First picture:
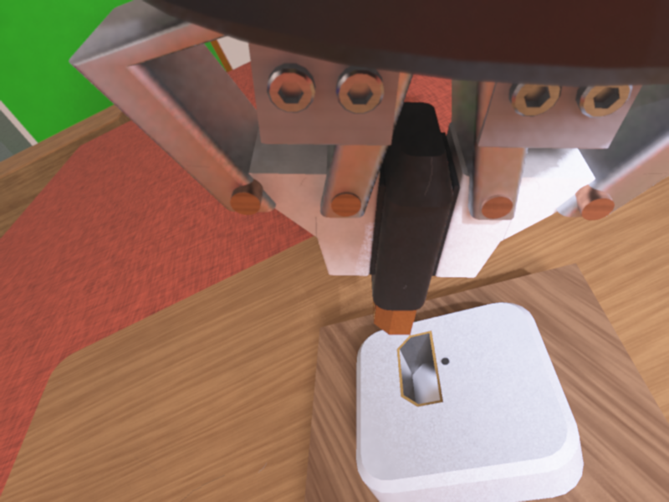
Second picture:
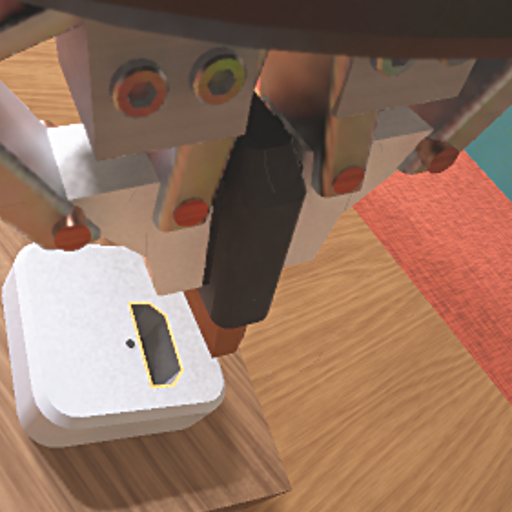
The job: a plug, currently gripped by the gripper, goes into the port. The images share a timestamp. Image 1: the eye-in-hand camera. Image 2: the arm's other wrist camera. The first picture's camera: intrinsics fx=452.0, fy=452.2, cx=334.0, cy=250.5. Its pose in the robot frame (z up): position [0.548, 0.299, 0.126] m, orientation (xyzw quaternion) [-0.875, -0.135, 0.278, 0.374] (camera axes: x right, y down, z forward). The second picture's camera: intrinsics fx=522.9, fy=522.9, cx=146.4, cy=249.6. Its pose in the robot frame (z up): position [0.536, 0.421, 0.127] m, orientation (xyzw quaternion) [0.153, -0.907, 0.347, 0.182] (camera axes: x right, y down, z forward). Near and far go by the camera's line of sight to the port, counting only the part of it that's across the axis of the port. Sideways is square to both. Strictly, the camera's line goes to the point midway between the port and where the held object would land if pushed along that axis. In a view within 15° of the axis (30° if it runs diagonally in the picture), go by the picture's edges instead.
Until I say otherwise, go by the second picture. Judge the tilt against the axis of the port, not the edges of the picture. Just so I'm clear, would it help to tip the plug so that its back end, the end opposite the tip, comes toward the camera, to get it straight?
No
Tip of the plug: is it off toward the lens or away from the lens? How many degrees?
Away from the lens, 15°
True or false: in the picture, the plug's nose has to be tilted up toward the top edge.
True
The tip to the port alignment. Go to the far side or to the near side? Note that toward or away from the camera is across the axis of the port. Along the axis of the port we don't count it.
far side
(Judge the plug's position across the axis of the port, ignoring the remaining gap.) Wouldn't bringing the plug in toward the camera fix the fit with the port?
No
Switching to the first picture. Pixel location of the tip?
[389, 299]
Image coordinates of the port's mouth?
[417, 367]
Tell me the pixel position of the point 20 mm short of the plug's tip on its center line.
[399, 239]
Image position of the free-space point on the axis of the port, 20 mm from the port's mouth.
[392, 316]
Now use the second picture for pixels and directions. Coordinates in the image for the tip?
[212, 312]
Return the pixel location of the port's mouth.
[157, 342]
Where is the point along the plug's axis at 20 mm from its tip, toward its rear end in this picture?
[224, 244]
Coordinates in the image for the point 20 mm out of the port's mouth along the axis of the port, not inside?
[201, 298]
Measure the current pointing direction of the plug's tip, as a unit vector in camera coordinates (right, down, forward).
[-0.01, 0.67, 0.74]
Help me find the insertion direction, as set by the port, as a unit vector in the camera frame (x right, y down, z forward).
[-0.44, 0.57, 0.69]
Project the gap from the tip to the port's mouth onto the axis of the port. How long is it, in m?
0.0214 m
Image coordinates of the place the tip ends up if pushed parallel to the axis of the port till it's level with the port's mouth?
[162, 359]
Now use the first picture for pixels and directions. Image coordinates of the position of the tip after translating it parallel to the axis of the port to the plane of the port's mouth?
[415, 354]
